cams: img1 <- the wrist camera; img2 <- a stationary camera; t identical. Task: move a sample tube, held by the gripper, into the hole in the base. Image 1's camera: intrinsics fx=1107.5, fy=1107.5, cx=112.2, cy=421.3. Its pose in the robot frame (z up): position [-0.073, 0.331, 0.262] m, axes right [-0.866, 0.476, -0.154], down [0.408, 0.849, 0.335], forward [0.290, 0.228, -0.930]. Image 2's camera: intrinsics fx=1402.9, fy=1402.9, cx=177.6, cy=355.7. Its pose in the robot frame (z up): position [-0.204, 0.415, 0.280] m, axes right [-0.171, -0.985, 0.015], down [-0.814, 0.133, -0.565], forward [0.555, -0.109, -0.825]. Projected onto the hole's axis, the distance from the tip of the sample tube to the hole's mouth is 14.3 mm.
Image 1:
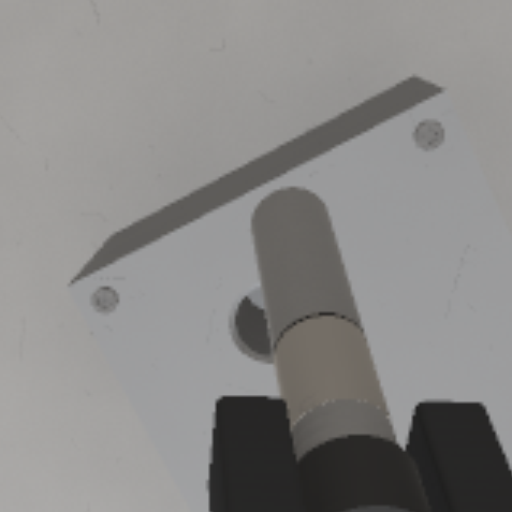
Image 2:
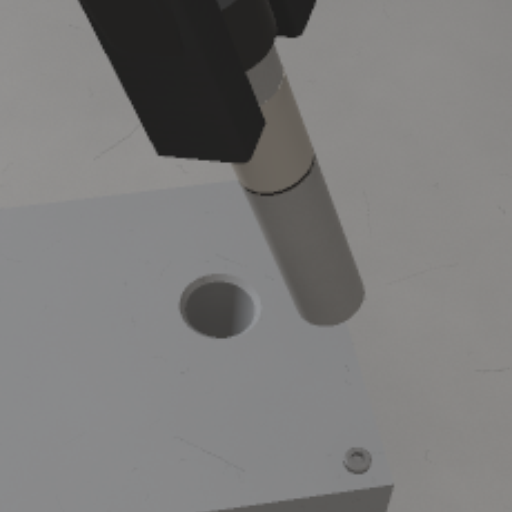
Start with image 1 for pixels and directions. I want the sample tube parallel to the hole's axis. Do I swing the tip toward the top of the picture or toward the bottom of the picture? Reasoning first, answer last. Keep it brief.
Tip at (289, 220)
50 mm back along its center line: (330, 397)
If it were straight, that would be at (286, 287)
The difference has a component of 114.1 px toward the bottom of the picture
At about 7.6 px/mm, that's 114.1 / 7.6 = 15.0 mm
Its back end leans asin(15.0 / 50) = 17° that way, so its tip points toward the top of the picture
Answer: down
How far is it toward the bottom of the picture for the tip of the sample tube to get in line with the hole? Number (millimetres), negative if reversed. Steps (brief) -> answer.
Tip at (289, 220), hole at (271, 322)
Gap along the axis ≈ 14.3 mm
Pushed straight in, it lands at (289, 206)
Its miss has a component of 115.9 px toward the top of the picture
Scale that way ≈ 5.45 px/mm
Offset = 115.9 / 5.45 = 21.3 mm
Answer: 21.3
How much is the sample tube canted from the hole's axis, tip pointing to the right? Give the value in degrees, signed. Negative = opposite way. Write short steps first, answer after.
Tip at (289, 220)
50 mm back along its center line: (330, 397)
If it were straight, that would be at (286, 287)
The difference has a component of 51.5 px to the right
At about 7.97 px/mm, that's 51.5 / 7.97 = 6.5 mm
Its back end leans asin(6.5 / 50) = 7° that way, so its tip points to the left
Answer: -7
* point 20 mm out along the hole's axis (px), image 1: (269, 352)
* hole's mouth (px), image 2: (220, 306)
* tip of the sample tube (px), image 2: (330, 299)
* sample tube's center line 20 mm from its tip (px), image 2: (304, 235)
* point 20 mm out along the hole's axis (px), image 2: (224, 240)
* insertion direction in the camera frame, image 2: [-0.02, 0.57, 0.82]
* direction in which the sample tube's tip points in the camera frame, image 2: [0.31, 0.52, 0.80]
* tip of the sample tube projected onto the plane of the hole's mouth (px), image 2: (323, 344)
